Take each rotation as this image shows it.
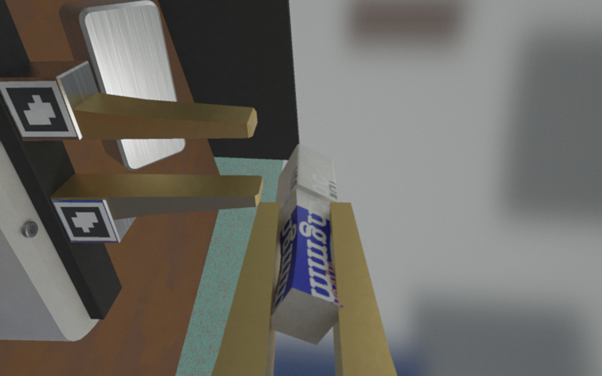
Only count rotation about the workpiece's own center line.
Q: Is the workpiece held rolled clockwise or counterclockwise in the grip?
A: clockwise
